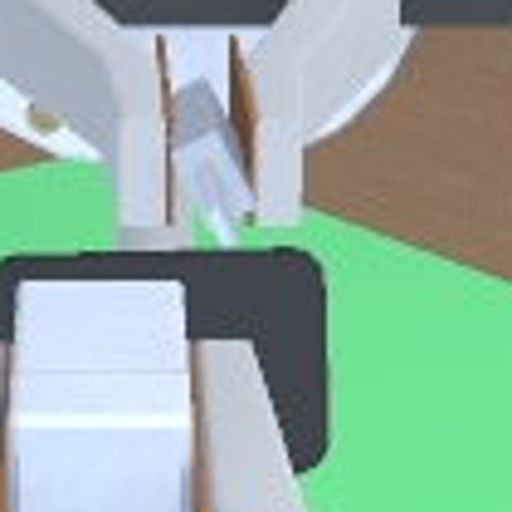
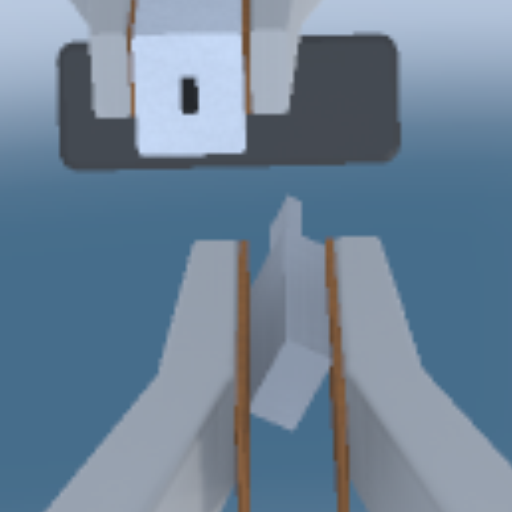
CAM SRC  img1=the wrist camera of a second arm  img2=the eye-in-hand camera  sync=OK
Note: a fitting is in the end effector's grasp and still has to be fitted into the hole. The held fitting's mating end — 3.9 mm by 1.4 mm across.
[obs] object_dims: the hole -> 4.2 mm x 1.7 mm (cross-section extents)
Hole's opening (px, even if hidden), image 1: (100, 372)
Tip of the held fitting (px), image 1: (221, 228)
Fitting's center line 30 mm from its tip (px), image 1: (206, 138)
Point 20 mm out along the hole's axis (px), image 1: (100, 272)
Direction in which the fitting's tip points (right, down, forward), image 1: [0.01, 0.35, -0.94]
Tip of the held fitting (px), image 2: (285, 212)
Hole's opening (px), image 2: (189, 95)
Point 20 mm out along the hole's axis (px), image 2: (184, 172)
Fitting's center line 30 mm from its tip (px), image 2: (288, 344)
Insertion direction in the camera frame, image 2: [-0.02, -0.47, 0.88]
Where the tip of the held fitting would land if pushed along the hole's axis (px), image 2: (281, 94)
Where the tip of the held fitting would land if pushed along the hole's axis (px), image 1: (237, 370)
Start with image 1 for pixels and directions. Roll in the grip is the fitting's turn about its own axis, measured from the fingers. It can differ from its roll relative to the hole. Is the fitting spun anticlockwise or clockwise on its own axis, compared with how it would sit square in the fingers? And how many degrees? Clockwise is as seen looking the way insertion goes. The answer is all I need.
Clockwise, 28 deg
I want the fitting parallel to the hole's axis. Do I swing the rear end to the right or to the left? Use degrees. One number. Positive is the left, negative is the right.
0
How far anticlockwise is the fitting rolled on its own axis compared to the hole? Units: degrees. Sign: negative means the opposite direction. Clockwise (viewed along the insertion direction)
-28
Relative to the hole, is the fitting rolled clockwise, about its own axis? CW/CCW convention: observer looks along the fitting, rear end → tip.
Yes
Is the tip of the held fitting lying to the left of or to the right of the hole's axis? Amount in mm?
Right, 10 mm
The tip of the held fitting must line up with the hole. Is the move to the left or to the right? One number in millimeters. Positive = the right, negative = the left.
-10
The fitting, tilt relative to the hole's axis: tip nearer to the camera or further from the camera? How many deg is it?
Nearer, 4 deg
